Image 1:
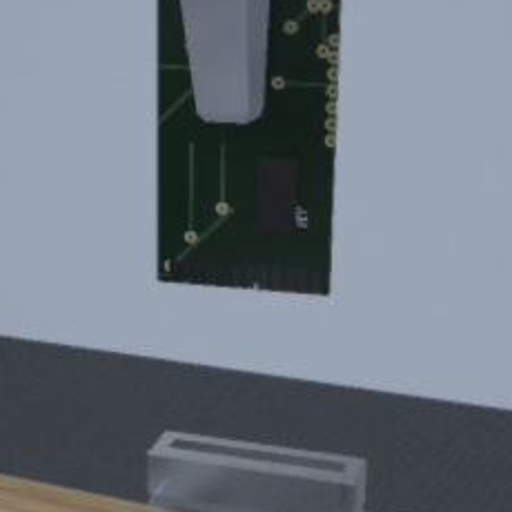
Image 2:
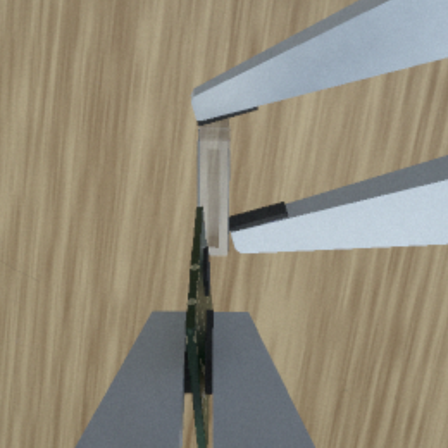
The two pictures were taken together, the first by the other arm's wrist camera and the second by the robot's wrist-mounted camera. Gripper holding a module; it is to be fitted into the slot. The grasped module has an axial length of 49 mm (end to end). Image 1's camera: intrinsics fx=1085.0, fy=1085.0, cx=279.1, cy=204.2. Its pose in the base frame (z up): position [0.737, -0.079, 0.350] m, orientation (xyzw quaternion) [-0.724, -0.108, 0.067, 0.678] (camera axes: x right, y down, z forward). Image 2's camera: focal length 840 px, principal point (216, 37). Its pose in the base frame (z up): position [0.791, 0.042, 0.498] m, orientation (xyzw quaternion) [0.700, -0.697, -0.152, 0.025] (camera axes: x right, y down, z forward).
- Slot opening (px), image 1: (256, 455)
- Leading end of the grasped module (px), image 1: (242, 287)
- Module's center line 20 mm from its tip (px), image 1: (245, 157)
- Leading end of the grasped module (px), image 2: (204, 258)
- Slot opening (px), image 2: (213, 198)
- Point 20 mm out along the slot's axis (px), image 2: (212, 234)
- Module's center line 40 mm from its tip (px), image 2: (198, 363)
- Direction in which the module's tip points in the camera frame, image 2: [0.02, -0.23, 0.97]
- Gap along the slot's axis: 26 mm
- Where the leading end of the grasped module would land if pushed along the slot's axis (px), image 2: (206, 208)
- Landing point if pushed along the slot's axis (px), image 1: (242, 447)
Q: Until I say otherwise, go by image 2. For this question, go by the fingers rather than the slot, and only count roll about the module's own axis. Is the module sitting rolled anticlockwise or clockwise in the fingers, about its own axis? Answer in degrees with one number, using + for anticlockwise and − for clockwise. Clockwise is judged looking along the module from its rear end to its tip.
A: 5
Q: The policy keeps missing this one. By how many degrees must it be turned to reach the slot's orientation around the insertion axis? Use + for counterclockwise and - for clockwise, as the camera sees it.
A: -5°
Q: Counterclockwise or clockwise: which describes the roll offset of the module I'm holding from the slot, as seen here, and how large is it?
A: Counterclockwise, 5°.
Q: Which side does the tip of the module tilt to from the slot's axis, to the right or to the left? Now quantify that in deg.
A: Right, 1°
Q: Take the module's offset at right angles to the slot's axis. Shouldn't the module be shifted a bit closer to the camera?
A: Yes
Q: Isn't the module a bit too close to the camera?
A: No
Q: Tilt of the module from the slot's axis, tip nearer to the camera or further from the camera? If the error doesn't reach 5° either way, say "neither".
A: neither
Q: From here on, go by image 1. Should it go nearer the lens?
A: Yes
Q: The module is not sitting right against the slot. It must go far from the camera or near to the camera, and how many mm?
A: Near to the camera, by 3 mm.
